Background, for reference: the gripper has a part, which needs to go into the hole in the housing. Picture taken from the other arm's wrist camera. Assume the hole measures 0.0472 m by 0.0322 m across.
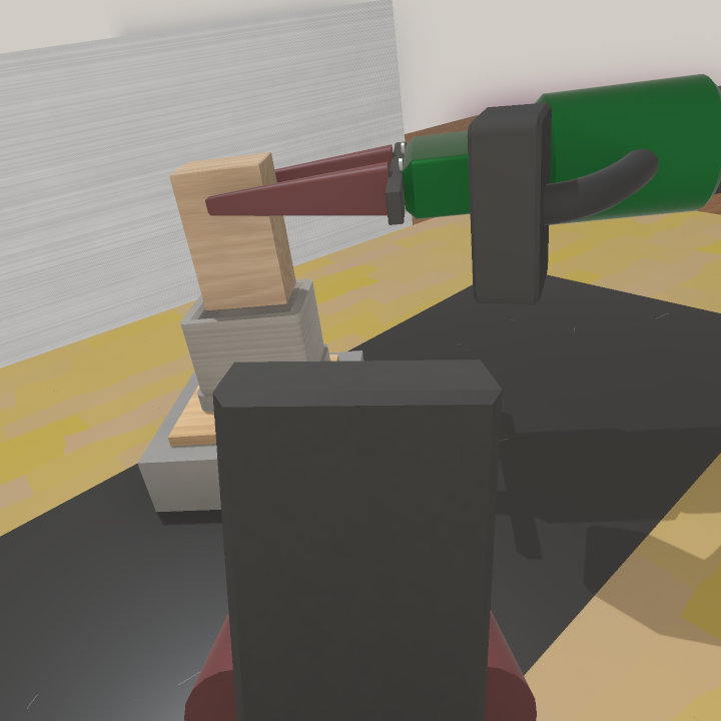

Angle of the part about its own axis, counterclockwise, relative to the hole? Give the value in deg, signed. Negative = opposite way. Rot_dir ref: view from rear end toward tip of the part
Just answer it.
0
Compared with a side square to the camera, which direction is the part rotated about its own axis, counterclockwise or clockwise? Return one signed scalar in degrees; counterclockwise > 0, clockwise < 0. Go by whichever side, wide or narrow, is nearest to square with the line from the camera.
-18
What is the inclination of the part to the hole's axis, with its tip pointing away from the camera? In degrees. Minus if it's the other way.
0
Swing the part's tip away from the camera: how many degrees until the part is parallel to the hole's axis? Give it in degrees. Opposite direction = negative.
0
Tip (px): (252, 297)
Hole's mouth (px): (249, 300)
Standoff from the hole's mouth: 1 mm
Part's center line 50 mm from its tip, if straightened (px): (230, 199)
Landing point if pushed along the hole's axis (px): (253, 300)
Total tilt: 0°
